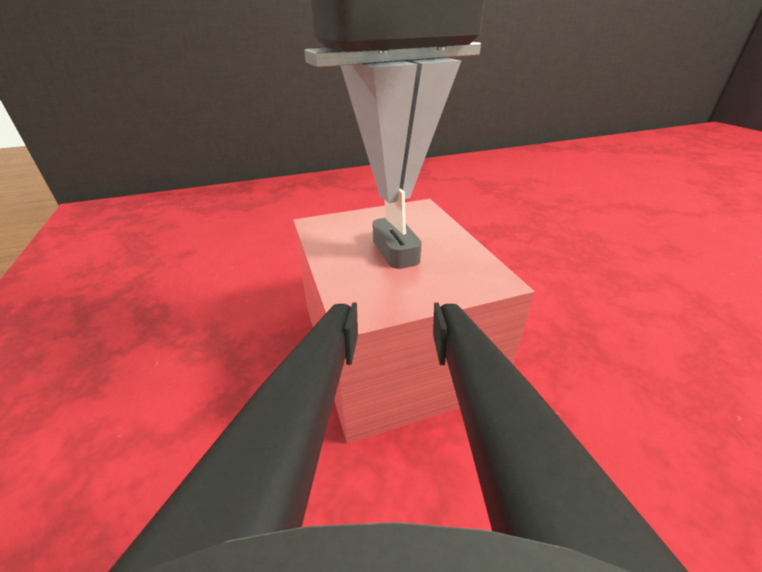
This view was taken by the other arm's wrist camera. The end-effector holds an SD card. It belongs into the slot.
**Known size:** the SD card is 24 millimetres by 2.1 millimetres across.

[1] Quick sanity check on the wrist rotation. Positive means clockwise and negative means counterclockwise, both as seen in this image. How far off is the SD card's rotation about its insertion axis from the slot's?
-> -9.8°
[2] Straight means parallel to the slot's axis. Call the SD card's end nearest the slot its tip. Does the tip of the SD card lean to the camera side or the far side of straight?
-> It leans to the far side, by 6.6°.
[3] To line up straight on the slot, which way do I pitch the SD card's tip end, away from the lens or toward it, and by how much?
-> Toward the lens, 6.6°
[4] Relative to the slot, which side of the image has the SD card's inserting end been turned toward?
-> Right
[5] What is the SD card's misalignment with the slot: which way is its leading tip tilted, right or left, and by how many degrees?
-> Right, 3.3 degrees
